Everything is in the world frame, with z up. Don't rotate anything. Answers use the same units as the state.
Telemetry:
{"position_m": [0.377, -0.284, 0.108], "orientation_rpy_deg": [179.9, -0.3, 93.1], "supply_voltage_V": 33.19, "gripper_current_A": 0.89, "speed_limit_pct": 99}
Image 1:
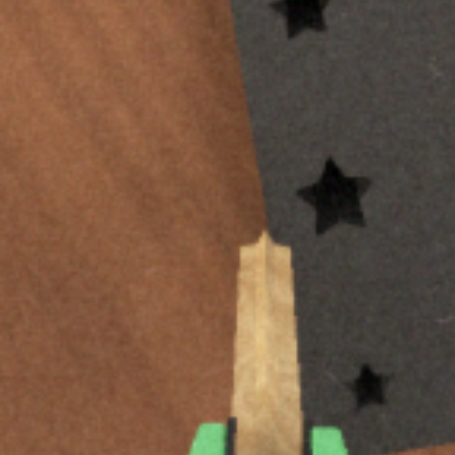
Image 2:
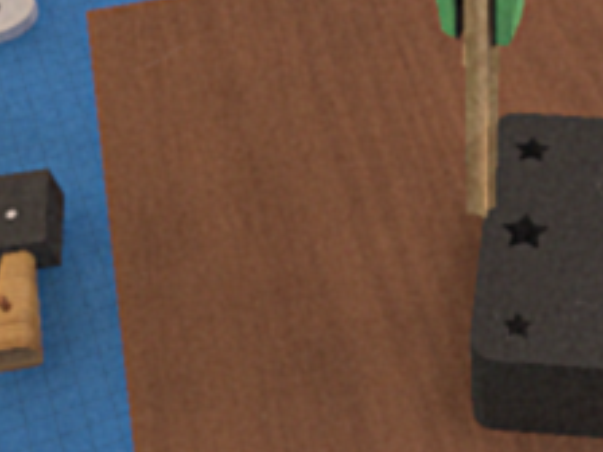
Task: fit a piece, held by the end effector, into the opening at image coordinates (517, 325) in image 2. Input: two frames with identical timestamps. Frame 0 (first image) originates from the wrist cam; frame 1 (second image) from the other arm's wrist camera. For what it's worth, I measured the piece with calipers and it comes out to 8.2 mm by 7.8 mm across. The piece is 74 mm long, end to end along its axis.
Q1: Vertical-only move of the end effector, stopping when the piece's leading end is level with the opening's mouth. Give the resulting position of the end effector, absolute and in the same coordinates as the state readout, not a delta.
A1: [0.377, -0.284, 0.096]
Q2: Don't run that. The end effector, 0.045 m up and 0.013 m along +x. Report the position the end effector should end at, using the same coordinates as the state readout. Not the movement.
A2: [0.390, -0.284, 0.153]
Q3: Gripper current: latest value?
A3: 0.89 A
